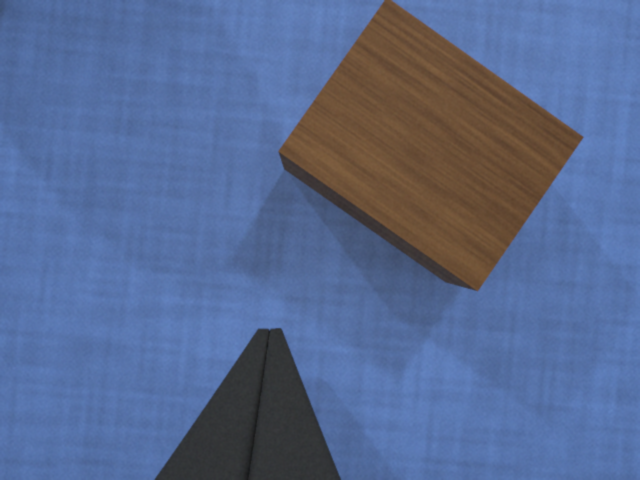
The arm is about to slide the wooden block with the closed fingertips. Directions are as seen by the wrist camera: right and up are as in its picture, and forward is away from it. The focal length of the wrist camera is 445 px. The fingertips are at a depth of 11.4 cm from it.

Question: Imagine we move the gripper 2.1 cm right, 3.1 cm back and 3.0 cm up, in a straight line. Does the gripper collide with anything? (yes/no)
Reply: no
